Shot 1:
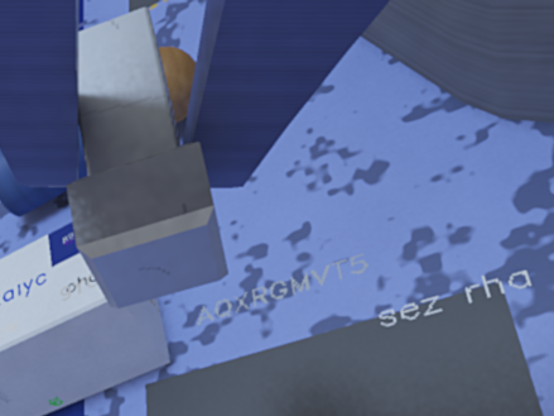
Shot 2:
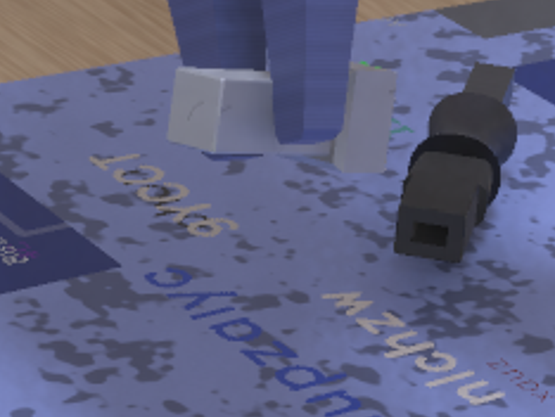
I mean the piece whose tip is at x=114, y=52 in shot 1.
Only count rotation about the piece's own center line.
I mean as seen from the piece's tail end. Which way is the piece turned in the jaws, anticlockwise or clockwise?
anticlockwise

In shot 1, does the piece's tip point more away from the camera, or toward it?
away

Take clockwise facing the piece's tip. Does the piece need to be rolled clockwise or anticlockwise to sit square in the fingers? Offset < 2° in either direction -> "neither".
anticlockwise

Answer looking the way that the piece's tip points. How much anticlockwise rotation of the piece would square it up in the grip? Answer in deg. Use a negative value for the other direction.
-16

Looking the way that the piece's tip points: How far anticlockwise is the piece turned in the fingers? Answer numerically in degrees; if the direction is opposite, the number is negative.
16
